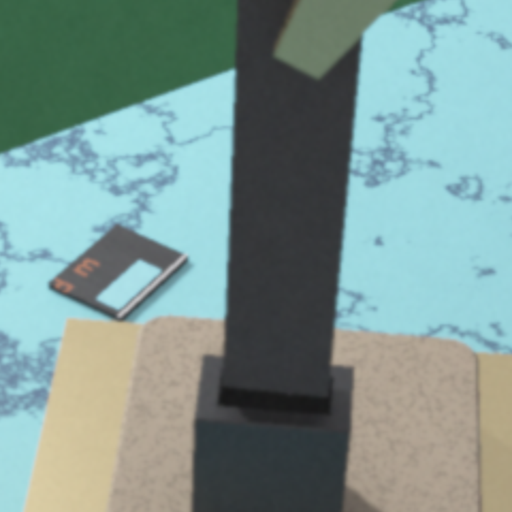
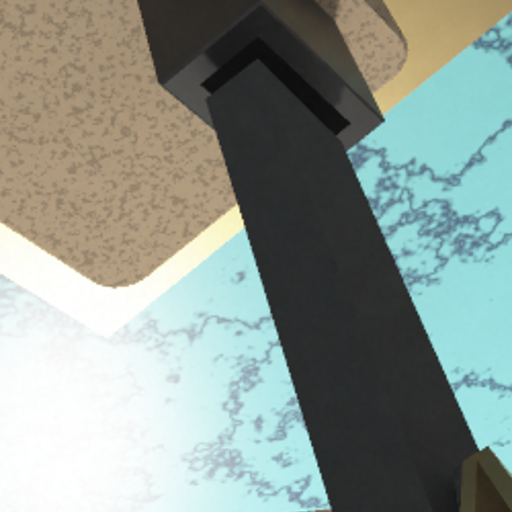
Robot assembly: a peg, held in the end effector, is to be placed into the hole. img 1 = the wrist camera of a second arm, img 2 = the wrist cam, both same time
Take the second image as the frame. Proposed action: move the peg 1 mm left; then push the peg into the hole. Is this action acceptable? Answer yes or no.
No. That move goes the wrong way. Move the peg 1 mm right. Then slide it straight in.
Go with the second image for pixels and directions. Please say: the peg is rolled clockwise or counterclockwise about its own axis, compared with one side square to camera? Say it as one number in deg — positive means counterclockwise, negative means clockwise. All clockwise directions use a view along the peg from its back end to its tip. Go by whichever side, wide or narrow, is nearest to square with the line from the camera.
21
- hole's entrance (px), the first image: (275, 391)
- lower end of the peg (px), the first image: (277, 377)
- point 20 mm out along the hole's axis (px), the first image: (281, 308)
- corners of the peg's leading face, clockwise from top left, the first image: (230, 359), (327, 369), (324, 396), (226, 386)
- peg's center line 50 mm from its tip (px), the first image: (292, 153)
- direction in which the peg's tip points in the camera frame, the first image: [-0.08, 0.71, 0.70]
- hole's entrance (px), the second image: (278, 104)
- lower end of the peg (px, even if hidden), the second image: (274, 118)
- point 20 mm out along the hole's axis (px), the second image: (310, 186)
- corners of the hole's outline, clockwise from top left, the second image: (199, 84), (258, 36), (351, 123), (296, 167)
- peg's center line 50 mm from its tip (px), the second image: (369, 365)
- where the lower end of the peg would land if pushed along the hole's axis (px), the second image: (271, 109)
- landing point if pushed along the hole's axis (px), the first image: (276, 387)
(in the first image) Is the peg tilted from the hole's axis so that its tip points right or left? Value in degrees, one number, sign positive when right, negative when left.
0
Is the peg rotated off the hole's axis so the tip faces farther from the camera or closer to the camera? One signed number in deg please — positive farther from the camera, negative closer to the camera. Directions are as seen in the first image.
0
